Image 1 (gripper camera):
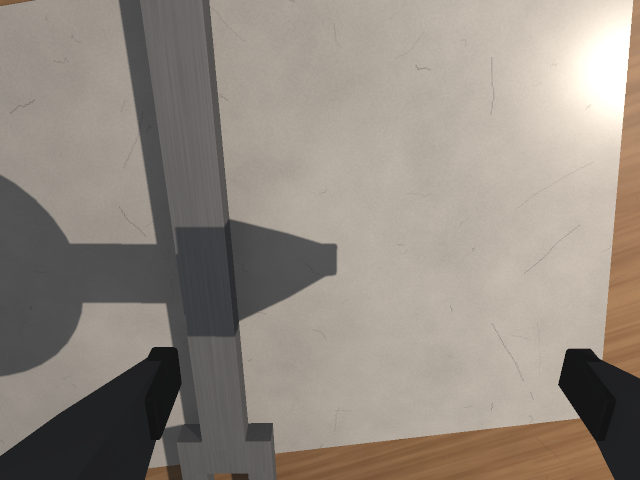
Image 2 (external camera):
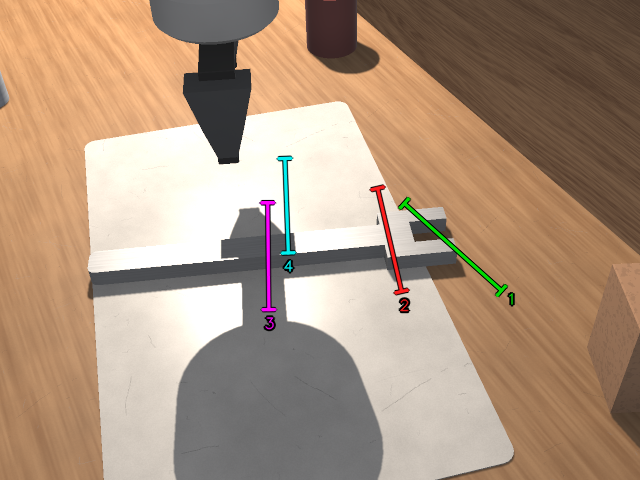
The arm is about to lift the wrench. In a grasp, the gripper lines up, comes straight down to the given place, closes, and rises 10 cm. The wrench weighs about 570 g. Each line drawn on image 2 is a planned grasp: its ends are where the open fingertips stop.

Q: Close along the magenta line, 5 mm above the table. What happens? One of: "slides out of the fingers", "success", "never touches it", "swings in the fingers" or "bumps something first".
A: success
